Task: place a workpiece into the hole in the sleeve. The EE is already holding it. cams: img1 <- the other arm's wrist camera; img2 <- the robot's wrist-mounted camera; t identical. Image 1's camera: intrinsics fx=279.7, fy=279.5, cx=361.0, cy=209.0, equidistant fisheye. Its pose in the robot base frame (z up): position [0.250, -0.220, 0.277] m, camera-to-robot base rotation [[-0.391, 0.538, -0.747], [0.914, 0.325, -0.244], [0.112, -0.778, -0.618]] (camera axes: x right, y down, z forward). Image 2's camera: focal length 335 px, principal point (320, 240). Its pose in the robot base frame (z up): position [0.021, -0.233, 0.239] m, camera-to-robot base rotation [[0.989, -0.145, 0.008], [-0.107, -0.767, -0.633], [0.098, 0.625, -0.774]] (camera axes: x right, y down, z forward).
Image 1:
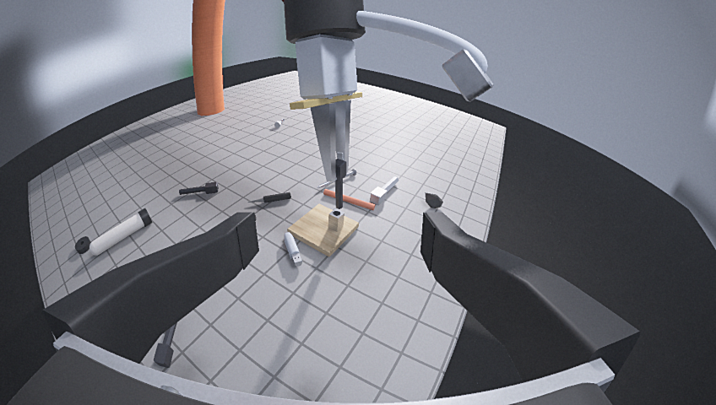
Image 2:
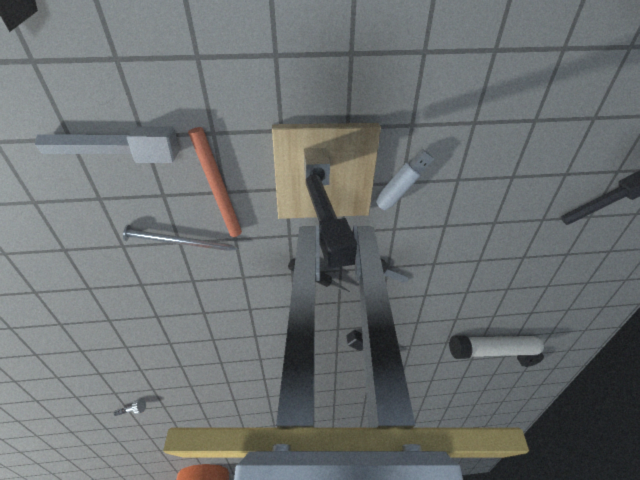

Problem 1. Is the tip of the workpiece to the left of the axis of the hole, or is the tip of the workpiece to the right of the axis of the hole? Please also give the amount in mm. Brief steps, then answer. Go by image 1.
Tip at (339, 206), hole at (336, 213)
Gap along the axis ≈ 7.7 mm
Pushed straight in, it lands at (338, 212)
Its miss has a component of 2.2 px to the right
Scale that way ≈ 0.88 px/mm
Offset = 2.2 / 0.88 = 2.5 mm
So: Right, 2.5 mm

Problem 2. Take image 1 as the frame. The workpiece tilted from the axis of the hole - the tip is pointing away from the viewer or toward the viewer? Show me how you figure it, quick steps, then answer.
Tip at (339, 206)
50 mm back along its center line: (338, 170)
If it were straight, that would be at (342, 168)
The difference has a component of 2.2 px toward the viewer
At about 0.5 px/mm, that's 2.2 / 0.5 = 4.4 mm
Its rear end leans asin(4.4 / 50) = 5° that way, so its tip points away from the viewer
So: Away

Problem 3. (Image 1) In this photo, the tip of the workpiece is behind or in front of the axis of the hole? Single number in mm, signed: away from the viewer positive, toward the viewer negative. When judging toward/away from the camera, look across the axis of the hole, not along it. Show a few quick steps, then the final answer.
Image 1: tip at (339, 206), hole at (336, 213)
Image 2: tip at (312, 180), hole at (317, 175)
Let g be the gap along the axis, d the offset away from image 1's camera, and s the offset to the right in image 1
s ≈ 2.5 mm
In image 1 it looks 7.6 mm out along the axis: 0.77 g + 0.64 d = 7.6
In image 2 it looks -3.3 mm across the axis (right is positive): -0.94 d - 0.35 s = -3.3
Solving: g = 7.7 mm, d = 2.6 mm
So: 2.6
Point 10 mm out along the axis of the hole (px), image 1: (337, 206)
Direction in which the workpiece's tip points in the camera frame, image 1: [-0.04, 0.72, 0.69]
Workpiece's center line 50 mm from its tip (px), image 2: (336, 241)
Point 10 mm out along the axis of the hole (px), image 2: (319, 184)
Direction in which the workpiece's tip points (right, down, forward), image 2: [-0.21, -0.63, 0.75]
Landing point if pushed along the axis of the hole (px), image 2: (311, 174)

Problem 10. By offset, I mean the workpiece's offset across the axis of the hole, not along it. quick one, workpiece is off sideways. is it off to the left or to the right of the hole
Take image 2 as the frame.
to the left

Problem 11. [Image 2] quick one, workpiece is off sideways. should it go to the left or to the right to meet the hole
to the right
